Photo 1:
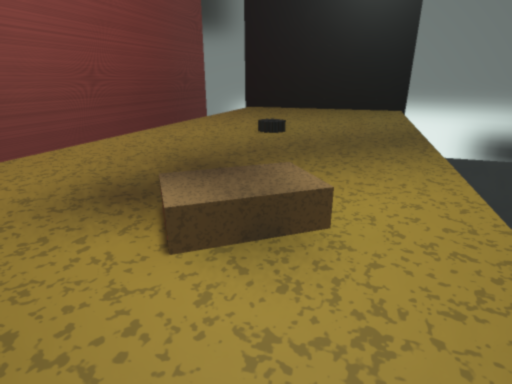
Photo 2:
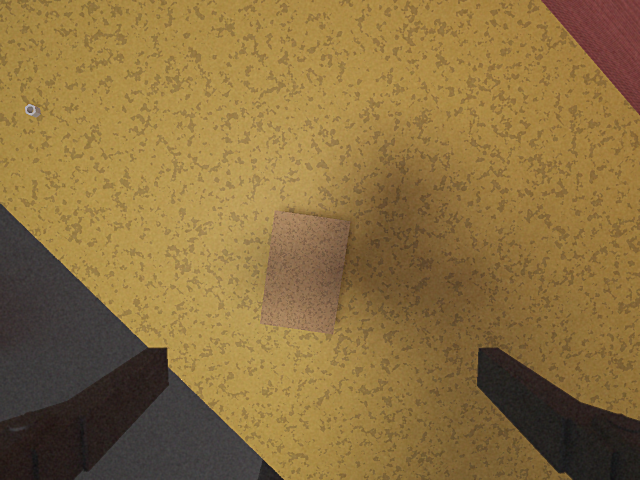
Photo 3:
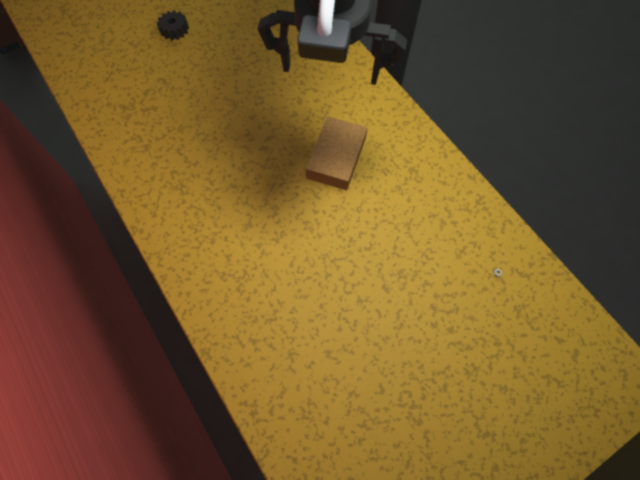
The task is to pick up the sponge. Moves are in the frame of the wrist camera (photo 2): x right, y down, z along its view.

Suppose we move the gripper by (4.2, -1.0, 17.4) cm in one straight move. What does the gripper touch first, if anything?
The sponge

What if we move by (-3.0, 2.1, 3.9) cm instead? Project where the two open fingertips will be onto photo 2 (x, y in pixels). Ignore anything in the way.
(151, 371) and (368, 372)

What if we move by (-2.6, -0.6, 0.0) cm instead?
(91, 348) and (399, 348)

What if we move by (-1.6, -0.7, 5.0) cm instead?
(189, 309) and (390, 309)

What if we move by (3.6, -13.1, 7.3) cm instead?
(294, 92) and (468, 91)

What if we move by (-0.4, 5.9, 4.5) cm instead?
(209, 443) and (418, 444)
